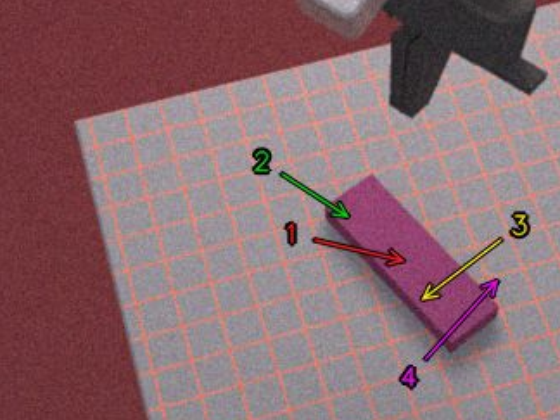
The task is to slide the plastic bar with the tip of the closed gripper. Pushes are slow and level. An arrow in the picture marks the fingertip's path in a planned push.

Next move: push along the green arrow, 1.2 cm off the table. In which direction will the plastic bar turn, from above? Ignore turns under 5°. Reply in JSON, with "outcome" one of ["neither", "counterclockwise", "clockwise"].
{"outcome": "neither"}
